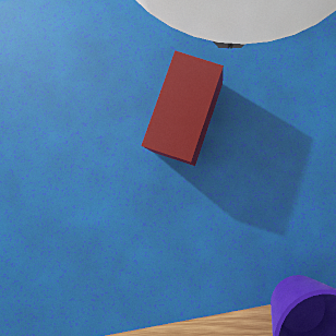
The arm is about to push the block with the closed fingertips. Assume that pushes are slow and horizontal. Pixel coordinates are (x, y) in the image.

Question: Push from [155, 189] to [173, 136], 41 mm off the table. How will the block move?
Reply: It slides along with almost no turn.
